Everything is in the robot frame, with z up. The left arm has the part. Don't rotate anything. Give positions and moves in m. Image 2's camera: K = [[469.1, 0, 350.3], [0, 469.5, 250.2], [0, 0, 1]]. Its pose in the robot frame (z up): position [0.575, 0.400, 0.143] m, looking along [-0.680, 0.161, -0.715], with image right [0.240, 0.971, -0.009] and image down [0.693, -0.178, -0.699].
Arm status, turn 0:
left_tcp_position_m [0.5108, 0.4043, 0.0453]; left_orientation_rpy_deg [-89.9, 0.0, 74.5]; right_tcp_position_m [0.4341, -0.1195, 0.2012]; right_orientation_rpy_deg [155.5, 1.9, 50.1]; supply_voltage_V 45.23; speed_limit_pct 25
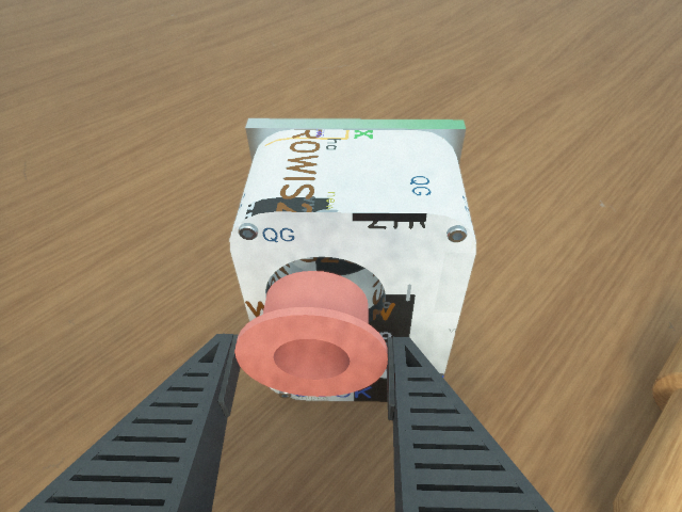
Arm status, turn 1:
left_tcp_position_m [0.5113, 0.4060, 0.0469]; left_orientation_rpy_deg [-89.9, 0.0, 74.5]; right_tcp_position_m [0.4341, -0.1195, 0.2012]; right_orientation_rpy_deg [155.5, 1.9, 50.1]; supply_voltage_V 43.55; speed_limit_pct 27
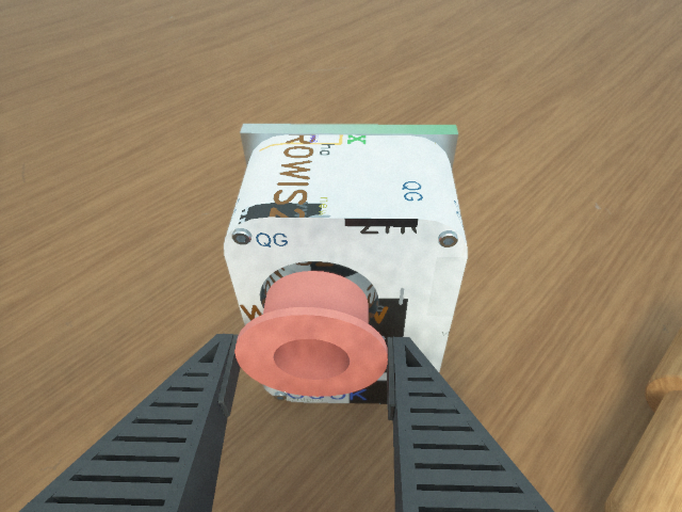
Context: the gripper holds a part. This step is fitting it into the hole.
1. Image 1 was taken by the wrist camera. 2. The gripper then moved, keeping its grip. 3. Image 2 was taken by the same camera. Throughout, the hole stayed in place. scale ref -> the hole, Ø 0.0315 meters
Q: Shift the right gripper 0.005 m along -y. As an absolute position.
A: [0.4341, -0.1245, 0.2012]

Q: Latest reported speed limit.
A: 27%

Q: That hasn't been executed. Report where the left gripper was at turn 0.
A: [0.5108, 0.4043, 0.0453]

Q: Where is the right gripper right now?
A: [0.4341, -0.1195, 0.2012]
